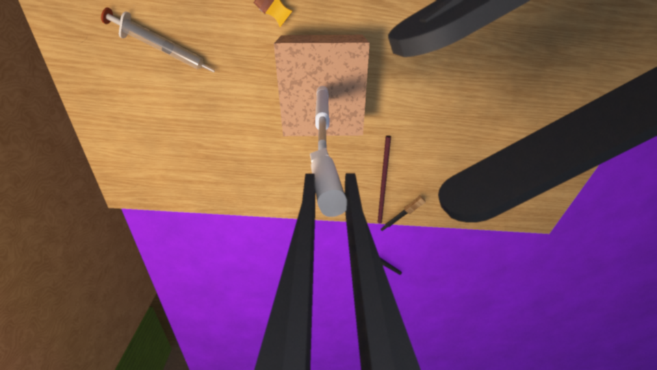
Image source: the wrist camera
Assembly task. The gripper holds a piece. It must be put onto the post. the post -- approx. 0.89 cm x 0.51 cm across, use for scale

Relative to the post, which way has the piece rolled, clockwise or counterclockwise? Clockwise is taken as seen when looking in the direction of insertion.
counterclockwise

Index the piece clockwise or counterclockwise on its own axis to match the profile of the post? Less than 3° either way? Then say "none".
clockwise

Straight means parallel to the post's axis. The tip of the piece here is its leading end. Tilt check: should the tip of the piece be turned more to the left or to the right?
right

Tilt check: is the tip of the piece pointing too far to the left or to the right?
left

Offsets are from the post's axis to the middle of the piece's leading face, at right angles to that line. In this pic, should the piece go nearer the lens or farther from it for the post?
Nearer

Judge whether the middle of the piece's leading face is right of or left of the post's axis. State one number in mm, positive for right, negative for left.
-0.4

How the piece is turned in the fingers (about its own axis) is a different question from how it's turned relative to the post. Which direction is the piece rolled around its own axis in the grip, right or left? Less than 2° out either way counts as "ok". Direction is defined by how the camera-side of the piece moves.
left
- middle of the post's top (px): x=322, y=146
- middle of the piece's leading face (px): x=321, y=160
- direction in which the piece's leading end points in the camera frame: [-0.15, -0.56, 0.82]
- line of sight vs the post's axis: 27°
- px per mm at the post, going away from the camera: 1.5
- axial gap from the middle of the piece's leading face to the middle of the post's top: 11.1 mm
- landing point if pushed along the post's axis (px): x=321, y=151
